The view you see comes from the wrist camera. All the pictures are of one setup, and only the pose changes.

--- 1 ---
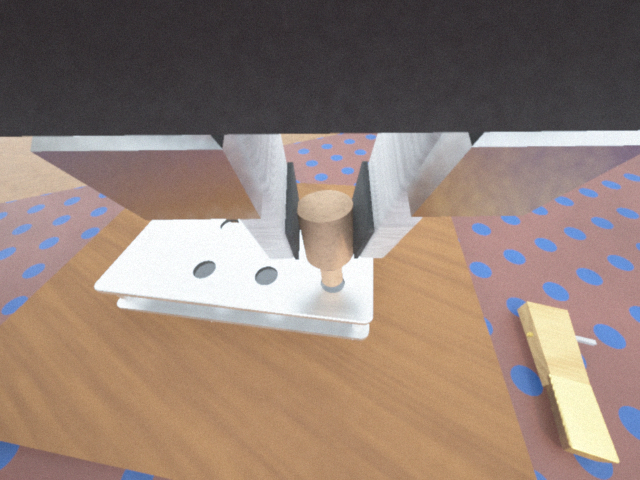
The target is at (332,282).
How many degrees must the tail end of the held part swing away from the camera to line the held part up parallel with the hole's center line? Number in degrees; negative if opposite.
-5

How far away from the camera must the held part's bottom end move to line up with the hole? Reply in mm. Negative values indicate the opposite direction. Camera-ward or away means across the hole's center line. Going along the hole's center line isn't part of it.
-0.5

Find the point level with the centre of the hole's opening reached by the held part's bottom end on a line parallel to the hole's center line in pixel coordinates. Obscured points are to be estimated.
(332,281)

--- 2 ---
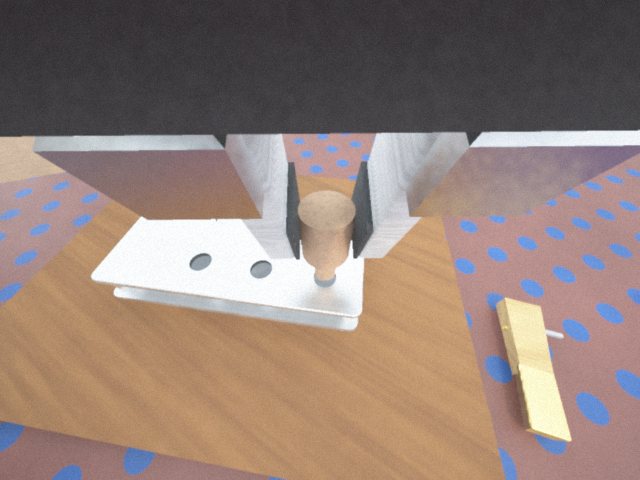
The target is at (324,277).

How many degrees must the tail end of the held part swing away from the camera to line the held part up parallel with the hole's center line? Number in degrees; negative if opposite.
0

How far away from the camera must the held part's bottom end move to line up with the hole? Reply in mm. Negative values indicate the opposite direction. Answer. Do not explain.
0.0

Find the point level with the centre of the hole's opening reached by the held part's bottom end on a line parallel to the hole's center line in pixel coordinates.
(324,277)

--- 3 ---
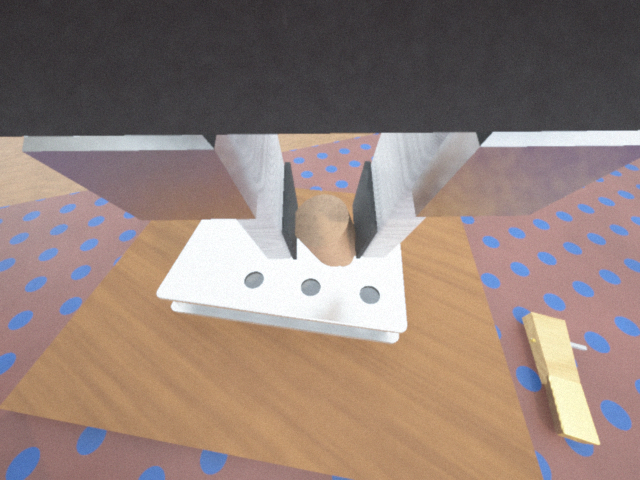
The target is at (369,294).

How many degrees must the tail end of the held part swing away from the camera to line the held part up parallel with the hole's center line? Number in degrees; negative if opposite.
20

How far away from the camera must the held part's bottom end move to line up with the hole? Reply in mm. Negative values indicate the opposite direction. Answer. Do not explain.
-4.0

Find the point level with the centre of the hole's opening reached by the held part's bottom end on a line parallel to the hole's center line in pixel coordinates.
(340,280)

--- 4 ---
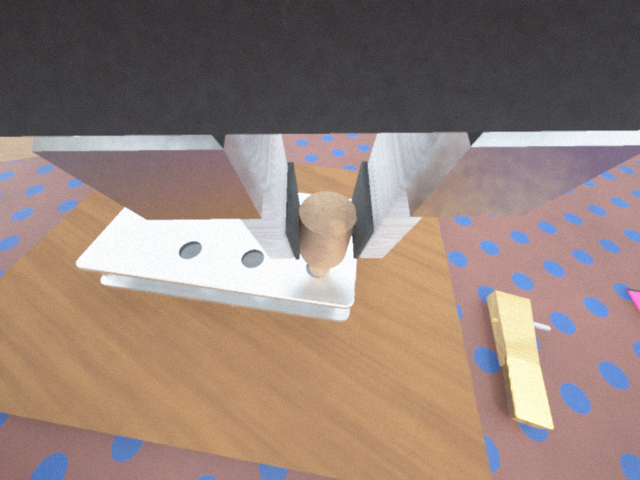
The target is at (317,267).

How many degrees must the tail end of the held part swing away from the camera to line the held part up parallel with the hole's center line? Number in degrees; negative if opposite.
3

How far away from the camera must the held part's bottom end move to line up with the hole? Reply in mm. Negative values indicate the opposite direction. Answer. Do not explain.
0.4

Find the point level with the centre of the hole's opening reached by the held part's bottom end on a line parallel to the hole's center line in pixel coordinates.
(320,268)

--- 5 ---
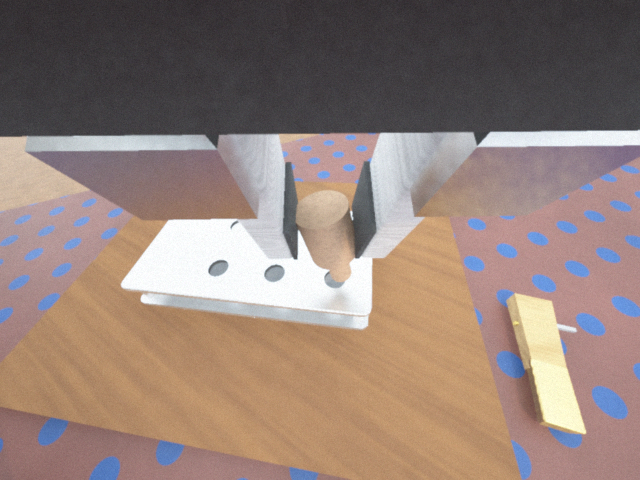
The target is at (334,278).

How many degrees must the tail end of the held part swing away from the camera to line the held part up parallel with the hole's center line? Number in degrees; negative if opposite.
-2

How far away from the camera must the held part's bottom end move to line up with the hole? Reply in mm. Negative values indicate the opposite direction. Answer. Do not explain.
4.0

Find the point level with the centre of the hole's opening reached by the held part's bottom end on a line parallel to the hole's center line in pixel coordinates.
(341,285)

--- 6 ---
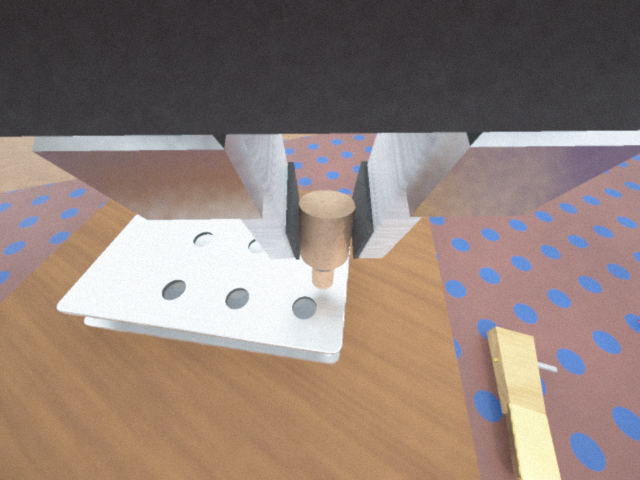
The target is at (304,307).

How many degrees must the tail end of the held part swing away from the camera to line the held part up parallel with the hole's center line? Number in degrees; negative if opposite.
-12

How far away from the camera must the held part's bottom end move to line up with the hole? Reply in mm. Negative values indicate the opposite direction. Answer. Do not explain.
-8.3

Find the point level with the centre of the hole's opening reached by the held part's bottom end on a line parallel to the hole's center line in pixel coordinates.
(322,290)

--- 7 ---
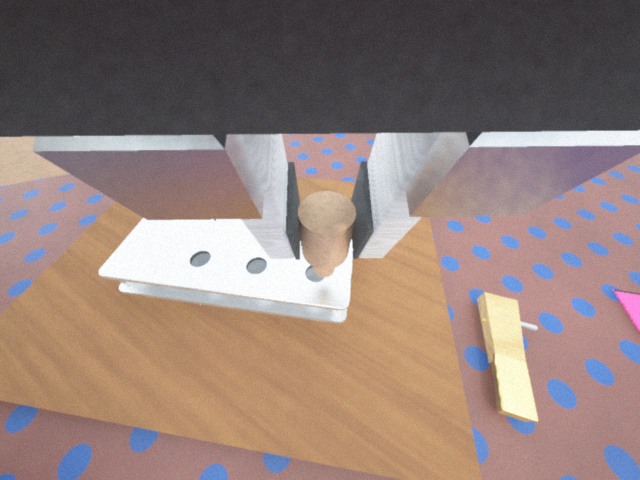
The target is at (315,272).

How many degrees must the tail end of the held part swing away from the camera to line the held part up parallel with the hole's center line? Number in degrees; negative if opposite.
4

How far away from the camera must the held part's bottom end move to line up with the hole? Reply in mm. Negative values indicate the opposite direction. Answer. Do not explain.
4.7

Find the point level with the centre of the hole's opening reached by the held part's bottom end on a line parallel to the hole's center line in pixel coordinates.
(324,280)

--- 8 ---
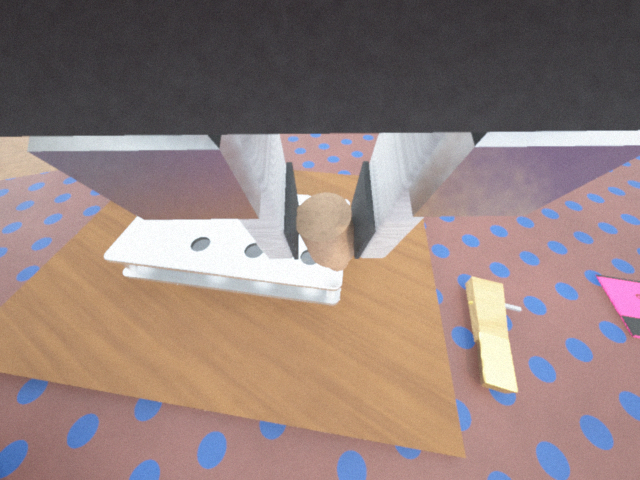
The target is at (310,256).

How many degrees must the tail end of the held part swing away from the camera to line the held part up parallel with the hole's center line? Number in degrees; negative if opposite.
11

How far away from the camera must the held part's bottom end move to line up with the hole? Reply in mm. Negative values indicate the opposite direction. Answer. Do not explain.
11.9

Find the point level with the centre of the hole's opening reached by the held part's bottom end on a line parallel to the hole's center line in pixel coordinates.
(336,275)
